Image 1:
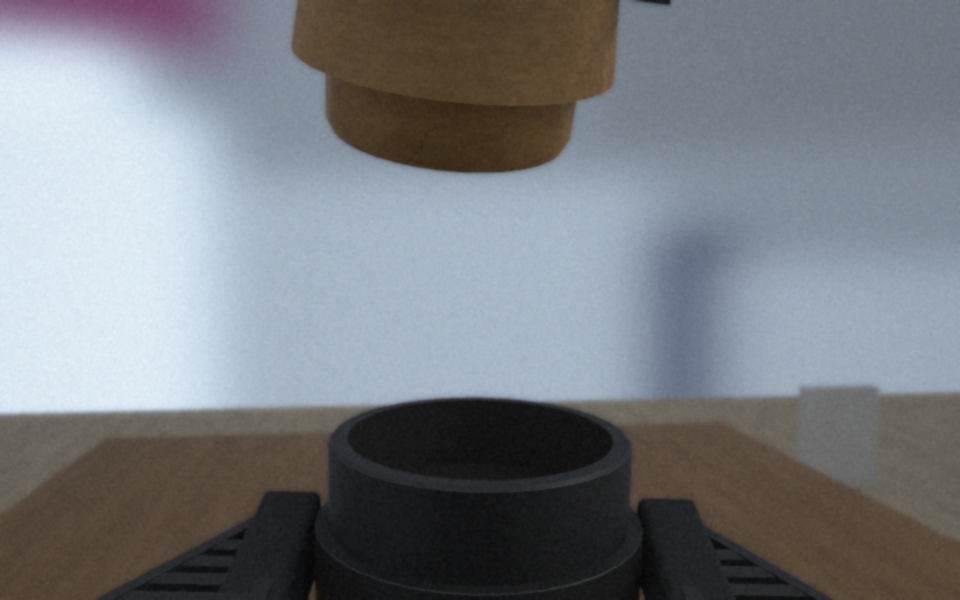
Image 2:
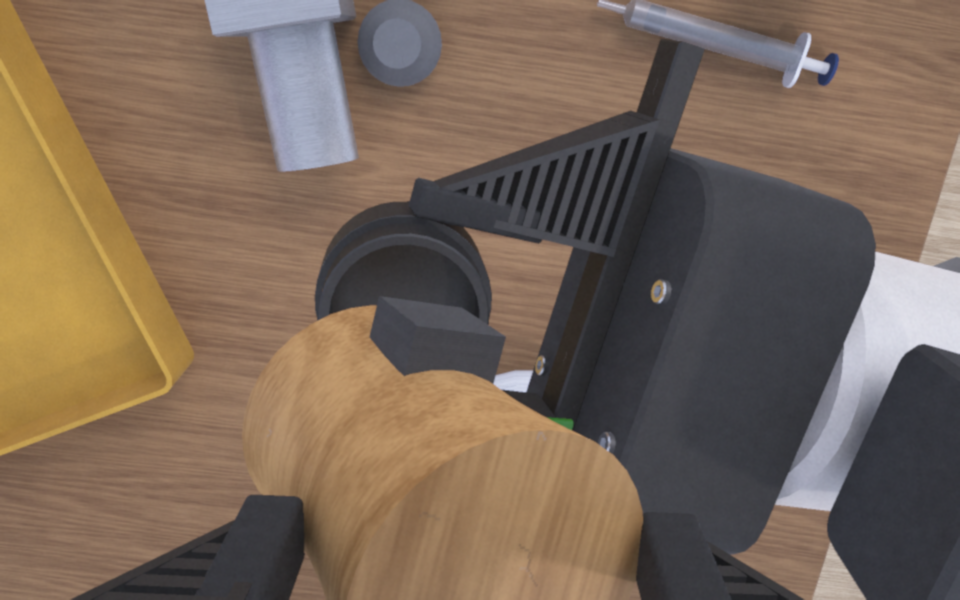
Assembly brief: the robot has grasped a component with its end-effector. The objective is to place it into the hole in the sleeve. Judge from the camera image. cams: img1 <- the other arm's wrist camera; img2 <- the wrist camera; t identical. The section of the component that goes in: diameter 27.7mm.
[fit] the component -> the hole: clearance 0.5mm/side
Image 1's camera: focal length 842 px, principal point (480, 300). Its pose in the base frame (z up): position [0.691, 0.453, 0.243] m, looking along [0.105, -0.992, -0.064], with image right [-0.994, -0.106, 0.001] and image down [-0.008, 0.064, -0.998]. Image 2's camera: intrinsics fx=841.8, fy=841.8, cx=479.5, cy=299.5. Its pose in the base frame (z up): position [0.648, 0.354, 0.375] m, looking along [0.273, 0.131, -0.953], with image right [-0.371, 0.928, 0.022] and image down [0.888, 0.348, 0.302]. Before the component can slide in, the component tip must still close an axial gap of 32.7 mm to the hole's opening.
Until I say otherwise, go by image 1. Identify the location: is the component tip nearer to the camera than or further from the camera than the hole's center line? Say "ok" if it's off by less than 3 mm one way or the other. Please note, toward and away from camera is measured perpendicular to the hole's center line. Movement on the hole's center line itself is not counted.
Further
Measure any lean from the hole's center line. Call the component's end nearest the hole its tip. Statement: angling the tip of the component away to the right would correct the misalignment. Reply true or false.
true
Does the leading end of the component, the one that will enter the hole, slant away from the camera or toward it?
away
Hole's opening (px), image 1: (480, 434)
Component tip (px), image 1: (448, 131)
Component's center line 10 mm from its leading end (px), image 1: (456, 41)
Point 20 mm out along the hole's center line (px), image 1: (483, 250)
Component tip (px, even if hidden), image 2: (345, 398)
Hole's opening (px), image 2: (404, 317)
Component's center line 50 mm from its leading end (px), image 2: (501, 581)
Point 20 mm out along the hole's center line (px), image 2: (406, 355)
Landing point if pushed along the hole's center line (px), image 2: (354, 327)
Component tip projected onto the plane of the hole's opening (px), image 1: (444, 411)
